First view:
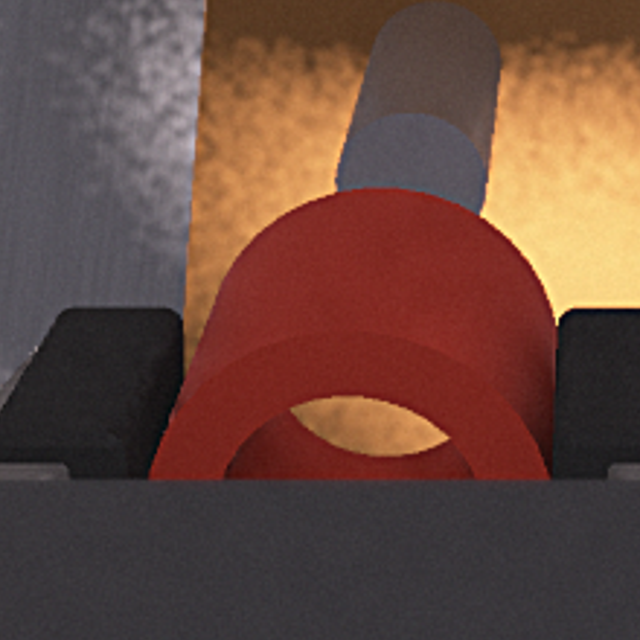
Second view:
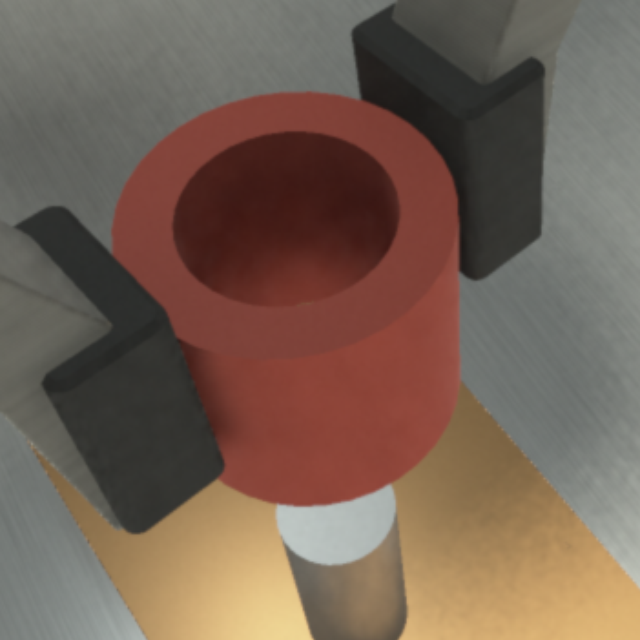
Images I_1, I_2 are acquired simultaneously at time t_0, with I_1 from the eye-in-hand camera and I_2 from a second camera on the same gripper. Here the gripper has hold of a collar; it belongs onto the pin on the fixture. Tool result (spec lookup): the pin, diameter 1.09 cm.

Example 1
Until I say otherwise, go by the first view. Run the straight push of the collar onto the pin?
Yes. It's lined up and straight, so slide it straight on.
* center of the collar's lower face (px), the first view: [383, 350]
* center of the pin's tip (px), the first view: [411, 184]
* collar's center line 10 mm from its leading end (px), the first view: [368, 430]
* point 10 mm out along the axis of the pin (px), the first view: [399, 241]
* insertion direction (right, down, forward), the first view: [0.00, -0.22, 0.98]
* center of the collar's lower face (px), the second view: [318, 377]
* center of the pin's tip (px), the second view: [336, 508]
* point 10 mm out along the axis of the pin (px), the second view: [325, 457]
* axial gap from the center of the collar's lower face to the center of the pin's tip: 24.2 mm
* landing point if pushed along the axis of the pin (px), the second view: [344, 514]
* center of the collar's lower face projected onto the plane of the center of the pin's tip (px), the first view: [414, 198]
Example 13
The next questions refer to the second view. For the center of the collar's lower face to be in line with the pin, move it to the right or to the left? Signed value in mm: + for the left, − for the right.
0.7
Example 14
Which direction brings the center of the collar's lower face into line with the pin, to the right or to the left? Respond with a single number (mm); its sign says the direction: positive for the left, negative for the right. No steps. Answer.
0.7
